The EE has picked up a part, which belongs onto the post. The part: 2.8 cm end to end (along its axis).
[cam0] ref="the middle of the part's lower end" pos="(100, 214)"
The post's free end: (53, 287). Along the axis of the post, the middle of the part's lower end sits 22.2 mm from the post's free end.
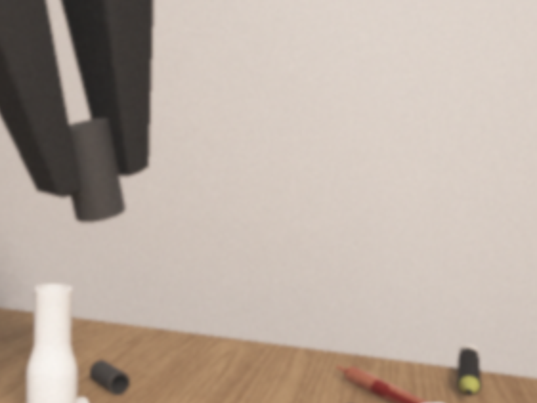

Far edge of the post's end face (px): (54, 284)
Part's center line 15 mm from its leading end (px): (90, 166)
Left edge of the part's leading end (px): (75, 219)
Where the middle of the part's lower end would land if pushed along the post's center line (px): (98, 284)
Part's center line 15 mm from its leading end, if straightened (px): (102, 165)
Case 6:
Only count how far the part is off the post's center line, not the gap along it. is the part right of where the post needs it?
yes
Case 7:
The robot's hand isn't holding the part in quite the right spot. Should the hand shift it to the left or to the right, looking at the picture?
It should shift it to the left.
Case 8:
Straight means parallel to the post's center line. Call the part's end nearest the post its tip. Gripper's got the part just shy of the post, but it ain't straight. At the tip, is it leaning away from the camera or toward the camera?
Away
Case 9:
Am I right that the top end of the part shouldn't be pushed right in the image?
No
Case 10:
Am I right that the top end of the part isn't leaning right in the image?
Yes
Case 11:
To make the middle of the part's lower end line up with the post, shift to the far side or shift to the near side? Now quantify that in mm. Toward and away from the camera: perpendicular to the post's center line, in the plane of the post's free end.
Unclear from this view: somewhere between 11.0 mm to the near side and 2.0 mm to the far side. A closer look or another angle would help.
